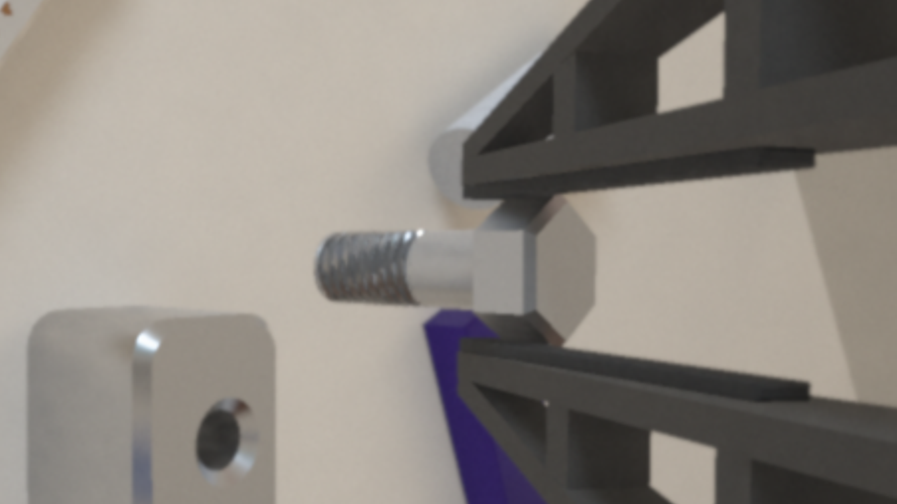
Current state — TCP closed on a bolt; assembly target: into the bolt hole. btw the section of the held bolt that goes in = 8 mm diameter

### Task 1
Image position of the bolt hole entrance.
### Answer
[227, 442]
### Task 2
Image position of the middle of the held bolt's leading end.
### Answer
[334, 267]
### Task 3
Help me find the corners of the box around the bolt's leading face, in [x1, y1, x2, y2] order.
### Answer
[312, 232, 356, 301]
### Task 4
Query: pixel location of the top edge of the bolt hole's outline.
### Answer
[231, 410]
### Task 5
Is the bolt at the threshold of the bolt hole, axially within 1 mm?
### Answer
no
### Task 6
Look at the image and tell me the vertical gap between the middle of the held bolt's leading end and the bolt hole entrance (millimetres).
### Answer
25 mm
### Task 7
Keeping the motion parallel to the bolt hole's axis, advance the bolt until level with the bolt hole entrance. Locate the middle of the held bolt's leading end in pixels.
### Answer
[181, 264]
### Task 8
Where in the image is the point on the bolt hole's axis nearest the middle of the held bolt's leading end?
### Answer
[381, 475]
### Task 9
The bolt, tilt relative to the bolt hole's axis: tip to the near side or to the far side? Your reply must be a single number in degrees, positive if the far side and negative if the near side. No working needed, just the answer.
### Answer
0.0
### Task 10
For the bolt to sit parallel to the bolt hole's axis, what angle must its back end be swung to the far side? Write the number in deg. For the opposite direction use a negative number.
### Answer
0.0
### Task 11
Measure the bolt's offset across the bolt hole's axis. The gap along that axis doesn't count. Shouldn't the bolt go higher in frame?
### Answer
No
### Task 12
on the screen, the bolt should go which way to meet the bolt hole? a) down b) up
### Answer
a
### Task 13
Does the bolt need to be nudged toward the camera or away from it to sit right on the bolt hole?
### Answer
Away from it
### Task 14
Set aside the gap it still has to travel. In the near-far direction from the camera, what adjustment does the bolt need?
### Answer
Move it farther from the camera.
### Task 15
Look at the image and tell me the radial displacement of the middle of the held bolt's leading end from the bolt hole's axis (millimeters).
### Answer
26 mm
